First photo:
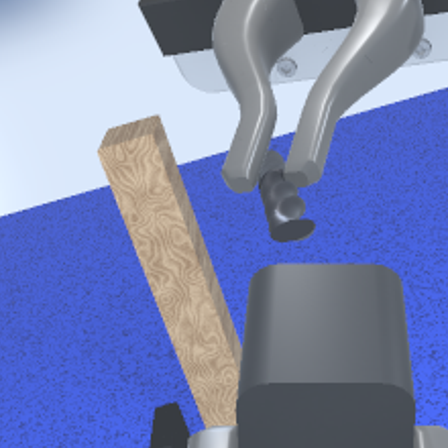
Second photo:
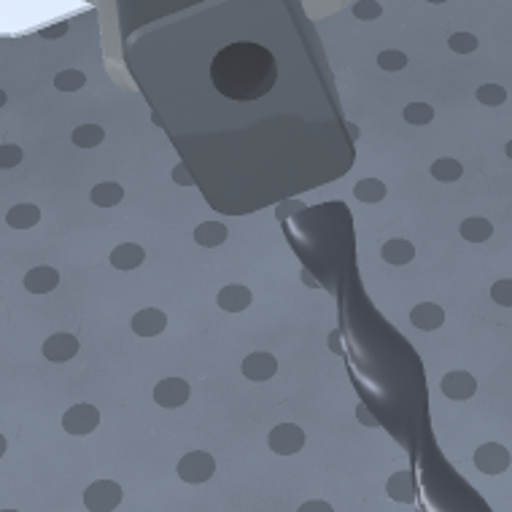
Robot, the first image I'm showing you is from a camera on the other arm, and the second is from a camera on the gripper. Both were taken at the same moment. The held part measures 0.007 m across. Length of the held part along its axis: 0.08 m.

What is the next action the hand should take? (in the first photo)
Swing the held part's back end 4.8 degrees right and 21.4 degrees toward the camera, pivoting on its leading end. Shift the held part 3.1 mm right and 2.0 mm toward the camera. Then slide it straight in.
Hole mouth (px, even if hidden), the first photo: x=311, y=320
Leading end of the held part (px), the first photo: x=292, y=230
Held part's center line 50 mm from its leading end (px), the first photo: x=275, y=183
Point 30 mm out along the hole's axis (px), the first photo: x=314, y=201
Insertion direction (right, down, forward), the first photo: [0.00, 0.65, -0.76]
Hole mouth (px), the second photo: x=244, y=71
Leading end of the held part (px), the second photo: x=313, y=214
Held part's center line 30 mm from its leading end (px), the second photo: x=434, y=474
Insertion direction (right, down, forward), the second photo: [-0.25, -0.75, 0.61]
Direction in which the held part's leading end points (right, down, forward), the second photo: [-0.42, -0.86, 0.28]
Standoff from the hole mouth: 24.6 mm
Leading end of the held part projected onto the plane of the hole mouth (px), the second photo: x=276, y=74
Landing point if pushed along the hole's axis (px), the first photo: x=287, y=332

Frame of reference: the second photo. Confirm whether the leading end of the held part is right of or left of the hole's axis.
Right

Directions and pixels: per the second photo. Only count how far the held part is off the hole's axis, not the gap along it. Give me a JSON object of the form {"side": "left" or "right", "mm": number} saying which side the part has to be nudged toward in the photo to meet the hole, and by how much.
{"side": "left", "mm": 3.4}
